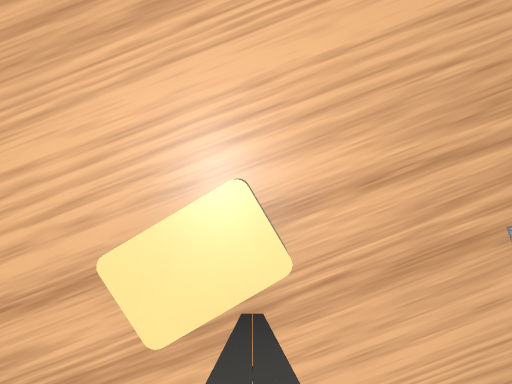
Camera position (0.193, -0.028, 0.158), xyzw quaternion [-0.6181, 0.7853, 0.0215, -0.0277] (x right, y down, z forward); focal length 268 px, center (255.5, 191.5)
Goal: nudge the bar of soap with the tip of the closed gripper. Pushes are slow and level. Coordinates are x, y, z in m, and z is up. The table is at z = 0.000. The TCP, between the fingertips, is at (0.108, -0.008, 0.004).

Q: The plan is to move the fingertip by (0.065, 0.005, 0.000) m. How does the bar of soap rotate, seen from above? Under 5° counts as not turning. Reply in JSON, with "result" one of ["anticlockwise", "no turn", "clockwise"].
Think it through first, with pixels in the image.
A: The push goes from (252, 319) to (217, 215).
In the image, it goes mostly up.
The center of mass is at (199, 258). Projected to the push's height, it's at (202, 253).
The push's line passes right of the center of mass.
Pushing up, right of the center of mass, turns it counterclockwise.
Answer: {"result": "anticlockwise"}
